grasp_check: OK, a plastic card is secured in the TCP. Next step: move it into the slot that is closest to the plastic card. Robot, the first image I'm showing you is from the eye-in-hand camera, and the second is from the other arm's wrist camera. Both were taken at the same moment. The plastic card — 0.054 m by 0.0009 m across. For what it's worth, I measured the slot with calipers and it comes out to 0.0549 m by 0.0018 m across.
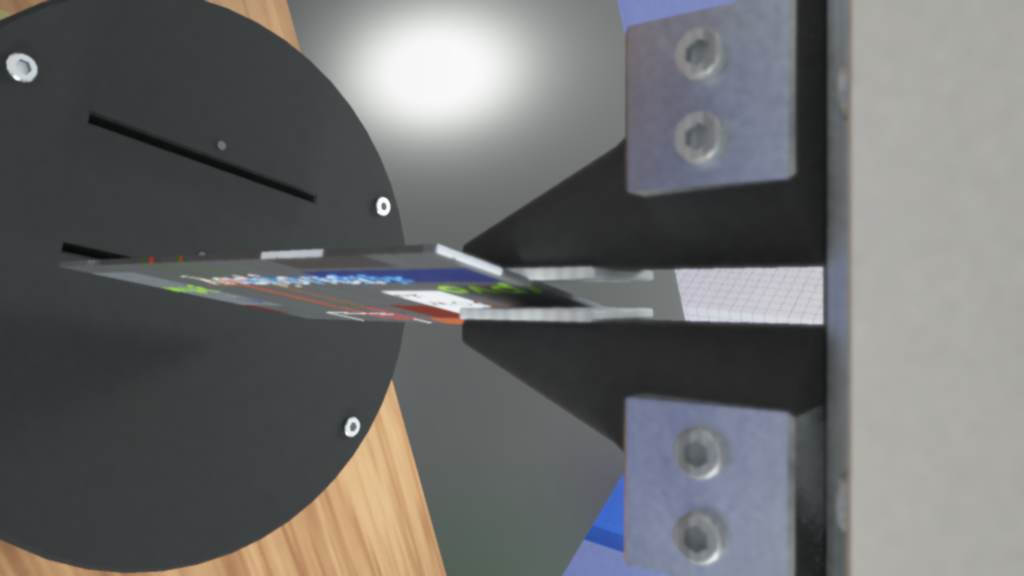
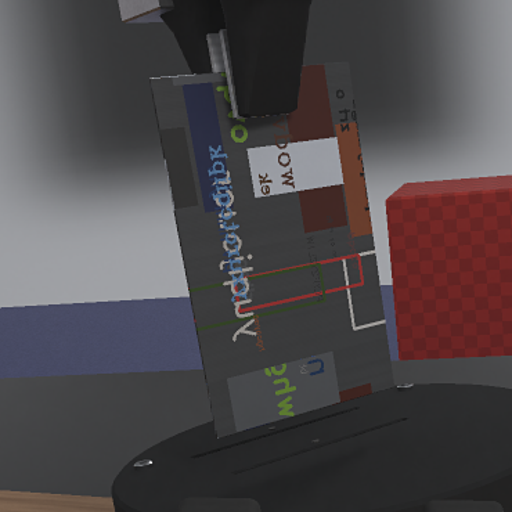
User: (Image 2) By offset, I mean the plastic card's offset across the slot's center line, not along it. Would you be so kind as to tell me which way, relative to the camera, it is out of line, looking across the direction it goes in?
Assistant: Toward the camera
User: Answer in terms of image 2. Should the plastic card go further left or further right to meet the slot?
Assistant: right
